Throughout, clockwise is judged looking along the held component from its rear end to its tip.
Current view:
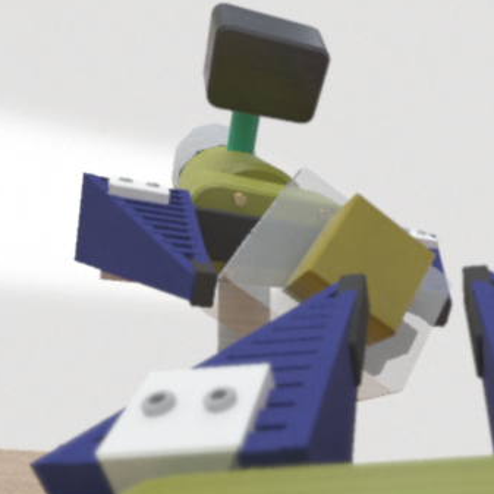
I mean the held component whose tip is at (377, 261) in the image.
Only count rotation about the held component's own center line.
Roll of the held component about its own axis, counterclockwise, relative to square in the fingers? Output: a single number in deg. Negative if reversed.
31
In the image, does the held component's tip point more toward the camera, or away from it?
Toward
